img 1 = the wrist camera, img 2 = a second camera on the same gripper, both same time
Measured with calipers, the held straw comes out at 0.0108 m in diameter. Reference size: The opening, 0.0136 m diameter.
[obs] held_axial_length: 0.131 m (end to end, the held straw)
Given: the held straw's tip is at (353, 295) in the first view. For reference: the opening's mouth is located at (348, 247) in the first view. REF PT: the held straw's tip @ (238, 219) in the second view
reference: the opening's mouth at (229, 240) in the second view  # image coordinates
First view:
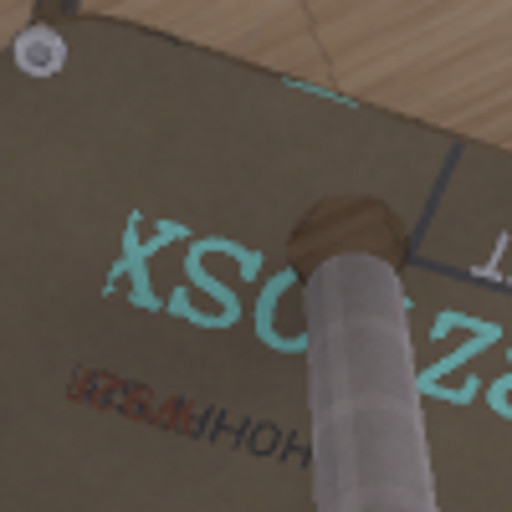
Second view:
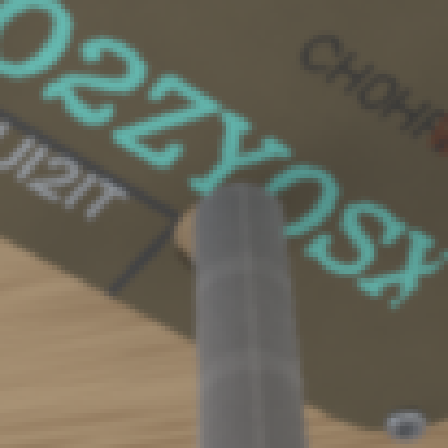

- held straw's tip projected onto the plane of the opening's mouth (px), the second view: (238, 208)
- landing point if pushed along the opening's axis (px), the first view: (352, 286)
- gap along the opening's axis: 2 mm
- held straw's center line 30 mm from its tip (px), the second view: (250, 401)
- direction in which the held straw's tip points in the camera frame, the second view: [-0.06, -0.55, 0.83]
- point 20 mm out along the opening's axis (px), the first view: (358, 340)

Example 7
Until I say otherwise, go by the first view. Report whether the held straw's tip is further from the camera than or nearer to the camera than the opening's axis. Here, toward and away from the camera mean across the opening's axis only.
further
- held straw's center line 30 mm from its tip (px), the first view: (369, 449)
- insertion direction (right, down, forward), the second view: [-0.06, -0.56, 0.83]
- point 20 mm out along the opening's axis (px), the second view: (235, 355)

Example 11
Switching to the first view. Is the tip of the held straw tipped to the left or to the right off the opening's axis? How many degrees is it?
0 degrees
